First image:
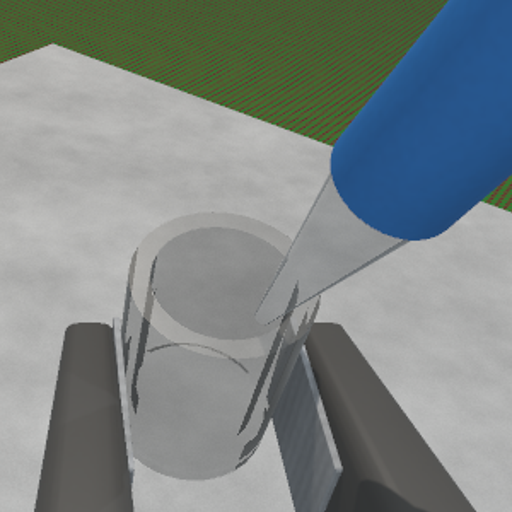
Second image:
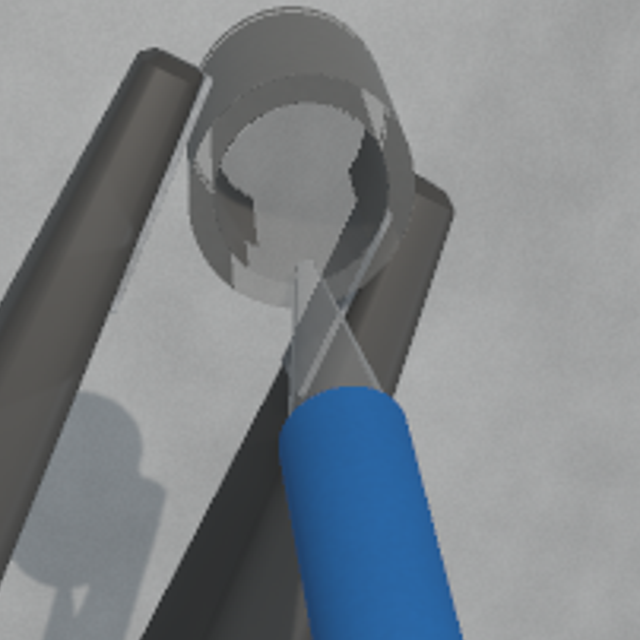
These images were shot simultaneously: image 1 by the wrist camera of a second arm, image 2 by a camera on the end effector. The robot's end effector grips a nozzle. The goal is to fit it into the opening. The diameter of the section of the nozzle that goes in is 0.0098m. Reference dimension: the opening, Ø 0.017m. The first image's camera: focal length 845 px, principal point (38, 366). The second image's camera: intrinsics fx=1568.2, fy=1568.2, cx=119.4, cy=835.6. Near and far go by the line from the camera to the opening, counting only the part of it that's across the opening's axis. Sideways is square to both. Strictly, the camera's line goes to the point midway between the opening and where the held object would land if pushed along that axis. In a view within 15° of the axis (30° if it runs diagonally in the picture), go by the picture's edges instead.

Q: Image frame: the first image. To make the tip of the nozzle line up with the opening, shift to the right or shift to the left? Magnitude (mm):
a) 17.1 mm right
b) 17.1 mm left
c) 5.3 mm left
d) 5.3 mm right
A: c
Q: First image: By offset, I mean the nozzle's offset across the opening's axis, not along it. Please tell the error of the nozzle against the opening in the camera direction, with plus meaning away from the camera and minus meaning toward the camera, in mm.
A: -4.1 mm
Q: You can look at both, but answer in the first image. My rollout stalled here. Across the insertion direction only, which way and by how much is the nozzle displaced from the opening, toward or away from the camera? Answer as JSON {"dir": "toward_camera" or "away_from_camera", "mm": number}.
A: {"dir": "toward_camera", "mm": 4.1}
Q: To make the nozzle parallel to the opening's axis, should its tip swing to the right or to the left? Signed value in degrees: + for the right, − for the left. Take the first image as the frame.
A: +14
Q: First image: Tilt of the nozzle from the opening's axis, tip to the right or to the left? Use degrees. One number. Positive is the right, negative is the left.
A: -14
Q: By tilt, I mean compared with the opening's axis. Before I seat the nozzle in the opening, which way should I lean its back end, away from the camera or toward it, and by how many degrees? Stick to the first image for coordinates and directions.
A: Away from the camera, by 7 degrees.
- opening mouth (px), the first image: (223, 280)
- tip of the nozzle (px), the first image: (263, 316)
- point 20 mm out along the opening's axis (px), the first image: (261, 145)
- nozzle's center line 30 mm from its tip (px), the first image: (423, 151)
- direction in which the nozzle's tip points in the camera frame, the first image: [-0.18, 0.38, 0.91]
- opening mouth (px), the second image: (301, 196)
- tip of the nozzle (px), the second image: (305, 268)
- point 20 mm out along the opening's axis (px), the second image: (314, 267)
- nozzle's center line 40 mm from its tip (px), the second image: (366, 546)
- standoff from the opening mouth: 0.7 mm
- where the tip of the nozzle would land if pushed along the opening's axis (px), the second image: (305, 265)
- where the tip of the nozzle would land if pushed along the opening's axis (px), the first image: (261, 320)
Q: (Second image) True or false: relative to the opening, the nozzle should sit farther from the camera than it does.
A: False
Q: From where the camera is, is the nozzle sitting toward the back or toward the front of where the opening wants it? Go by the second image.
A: back
